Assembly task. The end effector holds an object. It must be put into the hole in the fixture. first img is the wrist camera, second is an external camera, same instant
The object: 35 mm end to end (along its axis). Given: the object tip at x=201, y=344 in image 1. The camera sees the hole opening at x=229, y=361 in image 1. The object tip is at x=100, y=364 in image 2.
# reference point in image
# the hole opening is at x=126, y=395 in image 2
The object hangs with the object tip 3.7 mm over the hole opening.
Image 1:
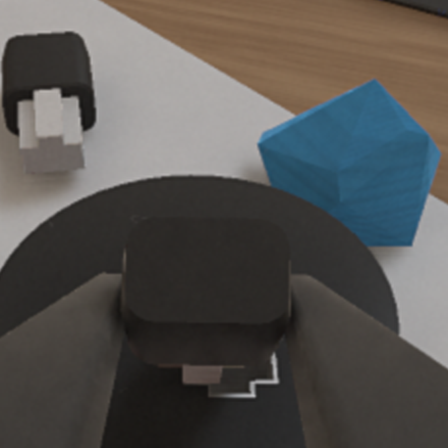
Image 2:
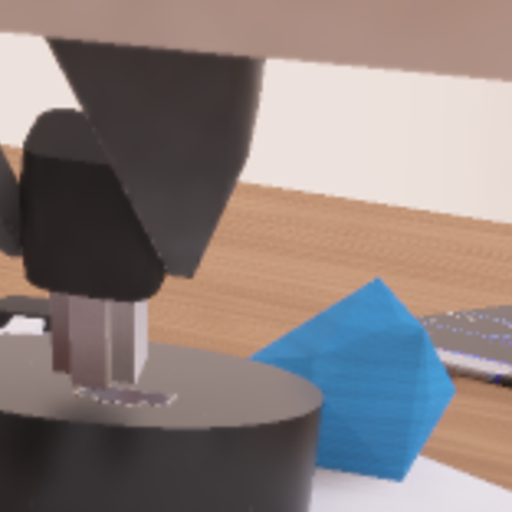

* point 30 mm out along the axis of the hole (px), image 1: x=236, y=203
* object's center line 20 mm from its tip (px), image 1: x=204, y=307
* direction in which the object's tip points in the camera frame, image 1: [-0.03, 0.29, 0.96]
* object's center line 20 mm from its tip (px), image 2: x=97, y=239
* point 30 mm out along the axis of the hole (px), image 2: x=146, y=168
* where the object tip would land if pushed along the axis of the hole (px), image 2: x=98, y=390
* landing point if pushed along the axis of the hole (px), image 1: x=201, y=360
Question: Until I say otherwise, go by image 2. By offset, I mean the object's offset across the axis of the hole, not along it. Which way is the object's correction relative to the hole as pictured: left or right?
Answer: Right
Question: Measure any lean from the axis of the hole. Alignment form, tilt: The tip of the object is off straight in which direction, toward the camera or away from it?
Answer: The tip is off straight by 26° away from the camera.
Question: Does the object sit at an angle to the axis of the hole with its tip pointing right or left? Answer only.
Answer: right
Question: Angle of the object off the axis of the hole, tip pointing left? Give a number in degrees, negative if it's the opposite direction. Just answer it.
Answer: -5
